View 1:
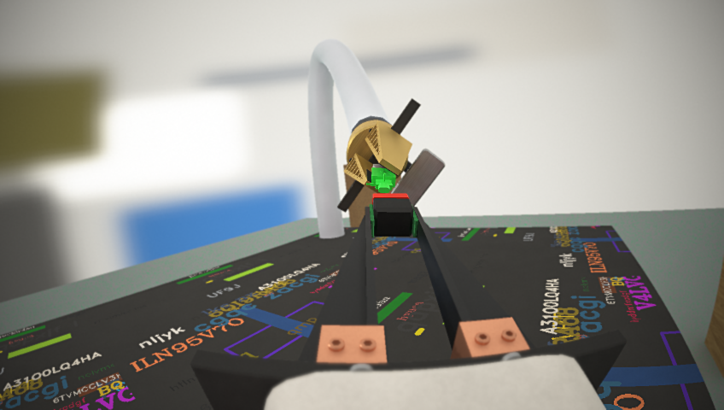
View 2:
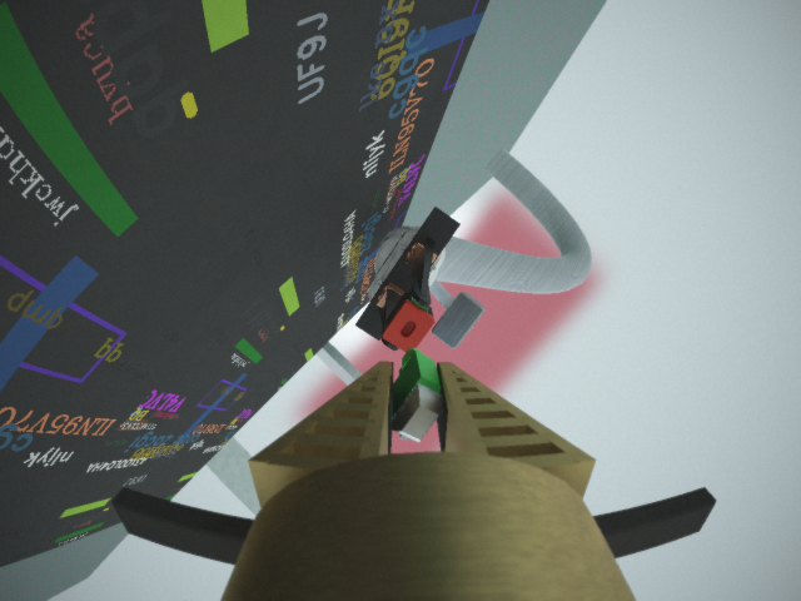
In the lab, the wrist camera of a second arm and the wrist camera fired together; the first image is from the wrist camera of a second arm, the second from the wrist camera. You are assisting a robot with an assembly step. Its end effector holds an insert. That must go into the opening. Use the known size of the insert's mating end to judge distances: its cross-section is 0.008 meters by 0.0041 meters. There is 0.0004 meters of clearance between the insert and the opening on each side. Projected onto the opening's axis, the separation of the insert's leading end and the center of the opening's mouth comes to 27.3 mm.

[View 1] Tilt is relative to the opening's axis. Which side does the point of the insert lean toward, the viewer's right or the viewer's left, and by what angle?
The viewer's left, 3°
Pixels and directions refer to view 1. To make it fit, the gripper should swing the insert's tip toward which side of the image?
Right
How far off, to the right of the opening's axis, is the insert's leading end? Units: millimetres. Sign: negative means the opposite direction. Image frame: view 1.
-1.1
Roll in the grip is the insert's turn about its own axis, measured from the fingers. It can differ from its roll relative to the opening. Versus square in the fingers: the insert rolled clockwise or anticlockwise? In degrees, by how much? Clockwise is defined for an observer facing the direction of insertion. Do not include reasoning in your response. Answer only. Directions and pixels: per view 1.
30 degrees clockwise
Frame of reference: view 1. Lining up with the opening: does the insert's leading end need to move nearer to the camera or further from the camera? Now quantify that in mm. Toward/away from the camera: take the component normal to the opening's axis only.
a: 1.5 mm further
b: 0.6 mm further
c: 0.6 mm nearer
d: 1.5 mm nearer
a
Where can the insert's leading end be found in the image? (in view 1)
(384, 190)
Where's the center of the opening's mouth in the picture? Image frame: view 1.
(389, 206)
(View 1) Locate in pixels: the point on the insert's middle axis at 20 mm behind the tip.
(383, 180)
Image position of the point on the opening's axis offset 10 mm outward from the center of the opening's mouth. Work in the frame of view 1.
(388, 200)
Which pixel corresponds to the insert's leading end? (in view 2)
(409, 356)
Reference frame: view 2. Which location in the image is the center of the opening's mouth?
(408, 329)
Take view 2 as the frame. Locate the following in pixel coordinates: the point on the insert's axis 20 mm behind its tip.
(412, 378)
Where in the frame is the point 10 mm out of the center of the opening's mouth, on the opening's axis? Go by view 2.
(408, 336)
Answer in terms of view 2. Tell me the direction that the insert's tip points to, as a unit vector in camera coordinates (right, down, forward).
[-0.07, -0.22, 0.97]
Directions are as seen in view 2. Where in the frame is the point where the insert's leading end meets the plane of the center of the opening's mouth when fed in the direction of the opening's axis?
(408, 333)
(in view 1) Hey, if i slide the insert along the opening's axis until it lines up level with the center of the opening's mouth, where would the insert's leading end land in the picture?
(387, 205)
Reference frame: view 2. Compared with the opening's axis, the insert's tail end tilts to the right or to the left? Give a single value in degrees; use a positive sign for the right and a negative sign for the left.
+3
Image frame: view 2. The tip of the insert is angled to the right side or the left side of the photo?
It is angled to the left side.
